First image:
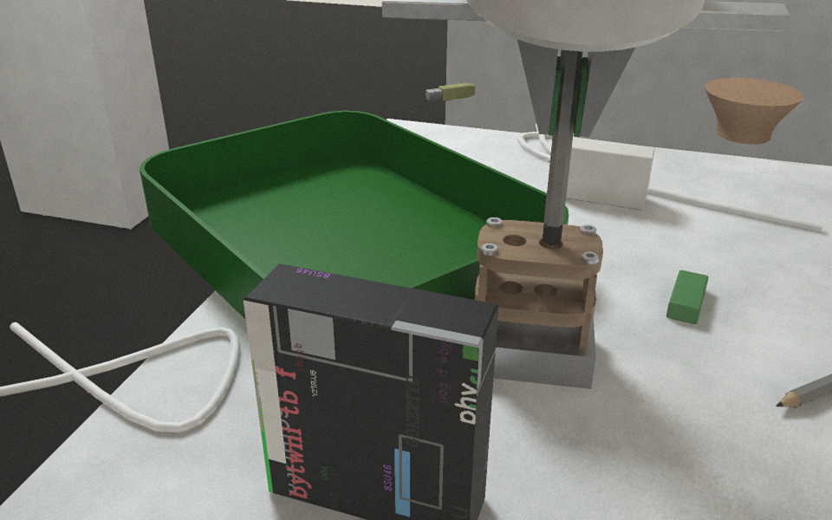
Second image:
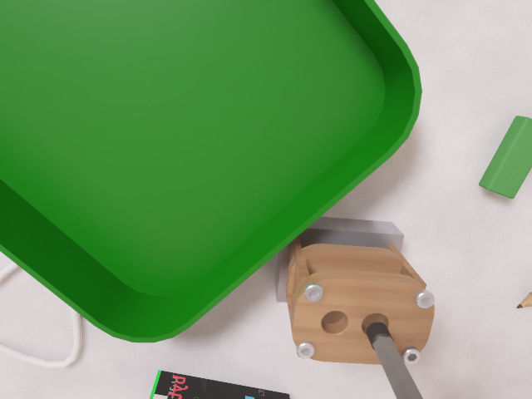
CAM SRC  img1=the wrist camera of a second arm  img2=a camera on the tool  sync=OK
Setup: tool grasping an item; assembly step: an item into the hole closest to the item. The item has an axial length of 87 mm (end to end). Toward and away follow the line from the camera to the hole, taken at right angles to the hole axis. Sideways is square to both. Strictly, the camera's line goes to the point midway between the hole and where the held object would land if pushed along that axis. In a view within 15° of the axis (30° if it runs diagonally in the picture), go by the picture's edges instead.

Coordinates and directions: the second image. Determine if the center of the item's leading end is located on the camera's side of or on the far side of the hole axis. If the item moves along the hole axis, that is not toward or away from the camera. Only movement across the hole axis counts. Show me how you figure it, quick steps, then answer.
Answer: The second image: leading end at (375, 329), hole at (375, 325)
The first image: leading end at (551, 241), hole at (551, 243)
Let g be the gap along the axis, d the offset away from the second image's camera, and s the offset to the right in the second image
s ≈ -0.5 mm
In the second image it looks 1.2 mm out along the axis: 0.62 g + 0.78 d = 1.2
In the first image it looks 0.5 mm out along the axis: 0.88 g - 0.39 d + 0.26 s = 0.5
Solving: g = 1.0 mm, d = 0.7 mm
Final answer: Far side
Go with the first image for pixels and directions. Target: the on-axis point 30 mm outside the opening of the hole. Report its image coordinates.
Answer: (558, 174)
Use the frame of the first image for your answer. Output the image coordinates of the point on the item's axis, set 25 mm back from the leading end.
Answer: (557, 185)
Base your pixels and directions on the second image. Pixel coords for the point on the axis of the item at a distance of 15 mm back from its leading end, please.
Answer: (389, 357)
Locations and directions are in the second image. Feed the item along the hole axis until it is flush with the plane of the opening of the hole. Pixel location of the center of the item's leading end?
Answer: (375, 327)
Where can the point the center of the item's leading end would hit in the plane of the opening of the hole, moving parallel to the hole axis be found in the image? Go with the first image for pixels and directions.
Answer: (551, 244)
